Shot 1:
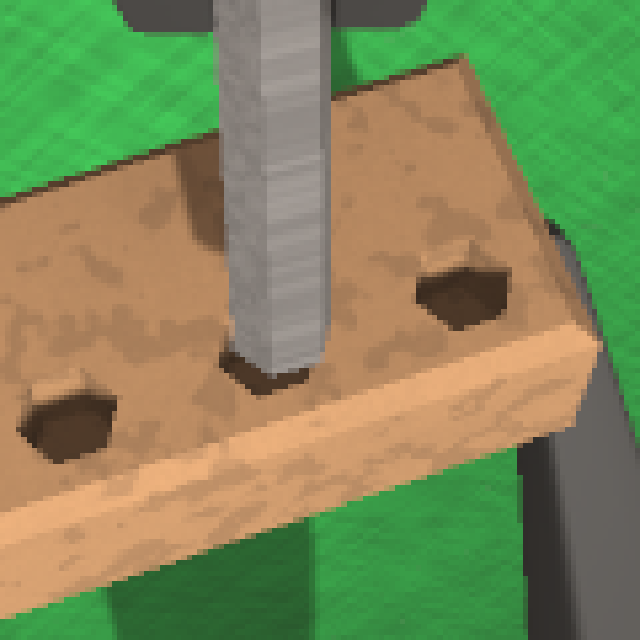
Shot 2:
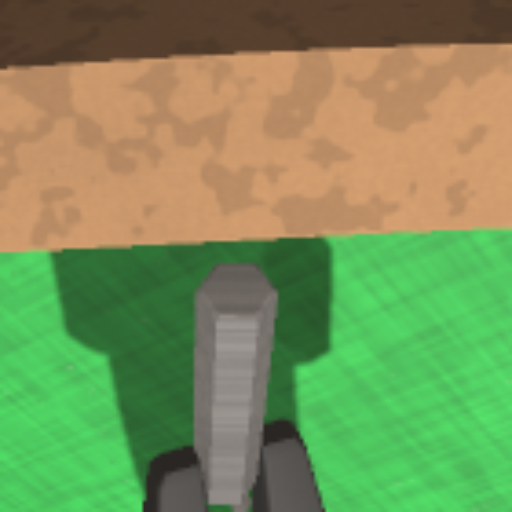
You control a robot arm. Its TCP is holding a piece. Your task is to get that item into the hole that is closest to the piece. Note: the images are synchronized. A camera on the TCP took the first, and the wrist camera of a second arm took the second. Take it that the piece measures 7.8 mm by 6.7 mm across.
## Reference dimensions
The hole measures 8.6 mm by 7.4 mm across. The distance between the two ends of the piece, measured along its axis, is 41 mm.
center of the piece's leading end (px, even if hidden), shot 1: [281, 340]
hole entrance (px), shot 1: [267, 348]
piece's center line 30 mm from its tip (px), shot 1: [273, 36]
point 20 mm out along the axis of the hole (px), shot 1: [263, 234]
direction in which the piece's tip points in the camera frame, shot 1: [0.04, 0.61, 0.79]
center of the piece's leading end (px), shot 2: [237, 289]
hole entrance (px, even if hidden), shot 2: [233, 200]
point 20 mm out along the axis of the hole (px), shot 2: [244, 358]
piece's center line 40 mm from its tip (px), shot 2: [224, 477]
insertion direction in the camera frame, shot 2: [-0.06, -0.76, -0.65]
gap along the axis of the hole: 8.1 mm
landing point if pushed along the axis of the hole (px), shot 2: [232, 220]
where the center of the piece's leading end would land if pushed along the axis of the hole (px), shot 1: [282, 382]
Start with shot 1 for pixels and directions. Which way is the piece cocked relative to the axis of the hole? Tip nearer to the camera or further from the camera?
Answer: nearer
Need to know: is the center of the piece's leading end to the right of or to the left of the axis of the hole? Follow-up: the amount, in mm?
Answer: right, 1.1 mm
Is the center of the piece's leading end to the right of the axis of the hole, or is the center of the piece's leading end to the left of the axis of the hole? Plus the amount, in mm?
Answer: right, 1.1 mm
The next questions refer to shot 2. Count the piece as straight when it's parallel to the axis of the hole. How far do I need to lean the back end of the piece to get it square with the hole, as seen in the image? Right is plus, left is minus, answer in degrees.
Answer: 4°
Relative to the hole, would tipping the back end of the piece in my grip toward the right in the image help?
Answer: Yes
